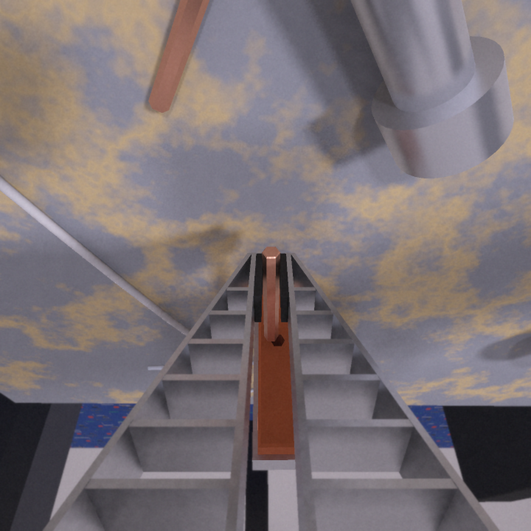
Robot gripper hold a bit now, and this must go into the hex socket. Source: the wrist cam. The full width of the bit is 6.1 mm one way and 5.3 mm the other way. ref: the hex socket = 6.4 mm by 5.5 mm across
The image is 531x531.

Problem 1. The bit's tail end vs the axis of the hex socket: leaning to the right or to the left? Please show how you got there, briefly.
Tip at [271, 336]
50 mm back along its center line: [271, 258]
If it were straight, that would be at [276, 266]
The difference has a component of 6.0 px to the left
At about 3.03 px/mm, that's 6.0 / 3.03 = 2.0 mm
Its tail end leans asin(2.0 / 50) = 2° that way, so its tip points to the right
Answer: Left
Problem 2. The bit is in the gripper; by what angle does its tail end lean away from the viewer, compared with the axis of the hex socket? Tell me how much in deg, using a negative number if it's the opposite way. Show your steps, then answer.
Tip at [271, 336]
50 mm back along its center line: [271, 258]
If it were straight, that would be at [276, 266]
The difference has a component of 8.3 px away from the viewer
At about 2.4 px/mm, that's 8.3 / 2.4 = 3.5 mm
Its tail end leans asin(3.5 / 50) = 4° that way, so its tip points toward the viewer
Answer: +4
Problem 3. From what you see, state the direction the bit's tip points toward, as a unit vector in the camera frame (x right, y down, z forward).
[0.00, 0.66, 0.75]
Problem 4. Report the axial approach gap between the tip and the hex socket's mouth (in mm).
2.2
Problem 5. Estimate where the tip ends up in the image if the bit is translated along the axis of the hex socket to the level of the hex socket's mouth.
[271, 338]
